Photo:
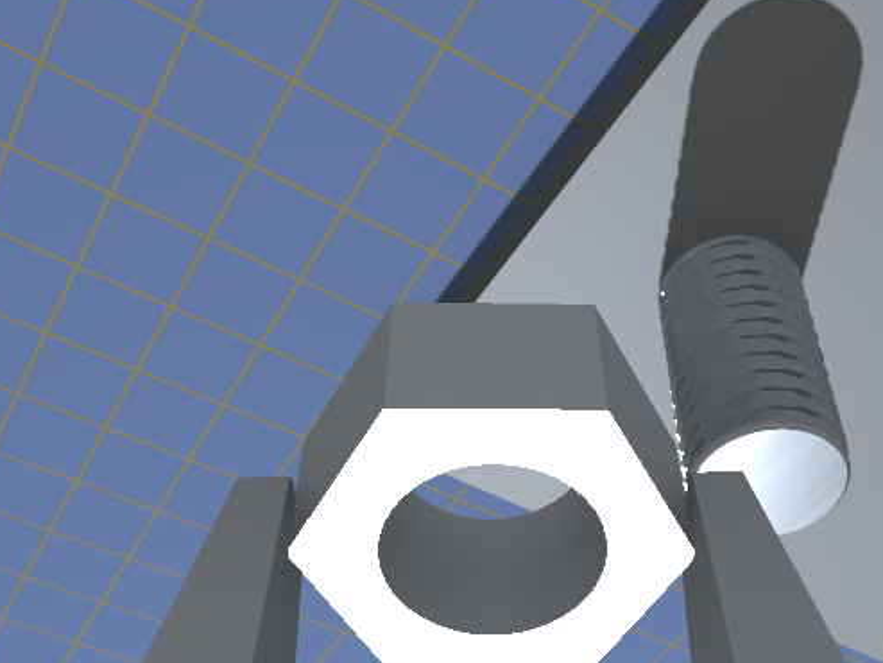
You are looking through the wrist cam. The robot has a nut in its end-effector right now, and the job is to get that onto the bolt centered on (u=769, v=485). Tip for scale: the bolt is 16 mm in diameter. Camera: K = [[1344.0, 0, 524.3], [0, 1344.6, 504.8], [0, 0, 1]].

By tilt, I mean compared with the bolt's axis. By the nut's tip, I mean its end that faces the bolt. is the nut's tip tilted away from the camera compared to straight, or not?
yes

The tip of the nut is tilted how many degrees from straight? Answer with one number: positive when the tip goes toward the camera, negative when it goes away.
-7°

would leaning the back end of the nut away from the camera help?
yes

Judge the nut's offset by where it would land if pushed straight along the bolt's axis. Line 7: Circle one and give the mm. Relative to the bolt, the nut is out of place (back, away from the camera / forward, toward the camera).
Forward, toward the camera, 20 mm

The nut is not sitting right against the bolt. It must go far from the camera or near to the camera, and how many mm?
Far from the camera, by 20 mm.

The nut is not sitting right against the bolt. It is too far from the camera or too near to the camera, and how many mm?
Too near to the camera, by 20 mm.

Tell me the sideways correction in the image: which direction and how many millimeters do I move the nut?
Right, 23 mm

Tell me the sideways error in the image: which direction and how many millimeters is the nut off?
Left, 23 mm
